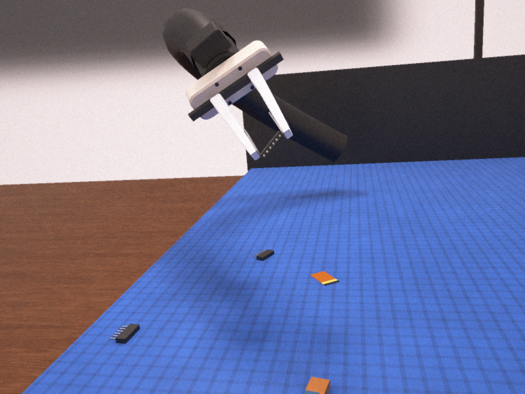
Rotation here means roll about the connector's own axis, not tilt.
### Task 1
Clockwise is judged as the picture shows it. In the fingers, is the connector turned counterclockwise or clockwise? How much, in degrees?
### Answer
Counterclockwise, 18°

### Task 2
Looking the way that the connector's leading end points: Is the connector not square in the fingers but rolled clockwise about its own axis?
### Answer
Yes

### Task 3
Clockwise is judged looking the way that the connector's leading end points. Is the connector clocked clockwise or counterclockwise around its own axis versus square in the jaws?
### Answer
Clockwise

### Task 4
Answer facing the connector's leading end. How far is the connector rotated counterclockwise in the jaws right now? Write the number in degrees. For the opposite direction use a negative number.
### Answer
18
